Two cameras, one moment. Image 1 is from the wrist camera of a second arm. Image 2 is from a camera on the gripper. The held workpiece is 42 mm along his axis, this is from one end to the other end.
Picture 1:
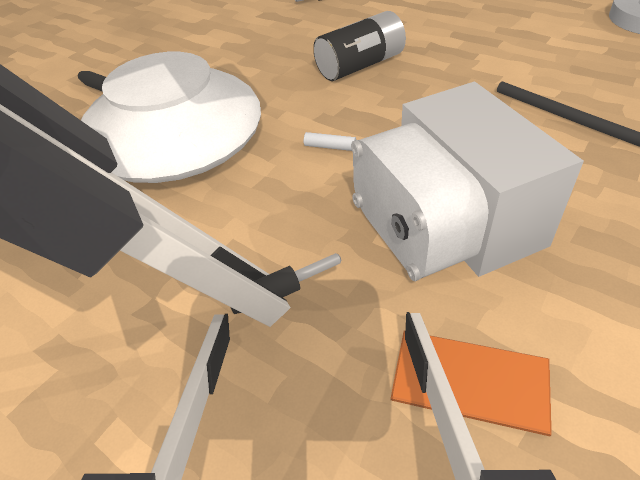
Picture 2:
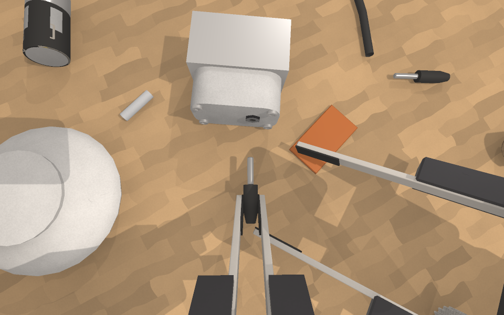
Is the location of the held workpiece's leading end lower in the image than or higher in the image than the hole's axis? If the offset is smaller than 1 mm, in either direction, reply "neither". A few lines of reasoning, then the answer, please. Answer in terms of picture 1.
Tip at x=339, y=257, hole at x=397, y=227
Gap along the axis ≈ 23.9 mm
Pushed straight in, it lands at x=397, y=235
Its miss has a component of 7.3 px toward the bottom of the picture
Scale that way ≈ 2.74 px/mm
Offset = 7.3 / 2.74 = 2.7 mm
Answer: Lower

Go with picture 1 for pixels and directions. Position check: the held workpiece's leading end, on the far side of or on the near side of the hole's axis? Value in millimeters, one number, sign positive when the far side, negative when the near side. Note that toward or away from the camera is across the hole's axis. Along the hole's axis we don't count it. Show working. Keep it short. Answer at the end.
Picture 1: tip at x=339, y=257, hole at x=397, y=227
Picture 2: tip at x=250, y=157, hole at x=252, y=120
Let g be the gap along the axis, d the offset away from picture 1's camera, and s the offset downward in picture 1
s ≈ 2.7 mm
In picture 1 it looks 23.1 mm out along the axis: 0.92 g + 0.38 d = 23.1
In picture 2 it looks 0.2 mm across the axis (right is positive): -0.65 d + 0.76 s = 0.2
Solving: g = 23.9 mm, d = 2.8 mm
Answer: 2.8

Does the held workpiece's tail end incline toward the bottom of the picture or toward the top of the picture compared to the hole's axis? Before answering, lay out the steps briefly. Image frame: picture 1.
Tip at x=339, y=257
20 mm back along its center line: x=289, y=280
If it were straight, that would be at x=287, y=277
The difference has a component of 2.8 px toward the bottom of the picture
At about 2.89 px/mm, that's 2.8 / 2.89 = 1.0 mm
Its tail end leans asin(1.0 / 20) = 3° that way, so its tip points toward the top of the picture
Answer: Down
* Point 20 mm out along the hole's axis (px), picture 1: x=348, y=246
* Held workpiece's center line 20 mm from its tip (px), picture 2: x=250, y=188
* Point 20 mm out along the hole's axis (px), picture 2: x=250, y=150
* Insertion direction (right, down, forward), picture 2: [0.07, -0.98, 0.18]
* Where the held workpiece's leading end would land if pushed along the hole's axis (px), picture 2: x=252, y=122
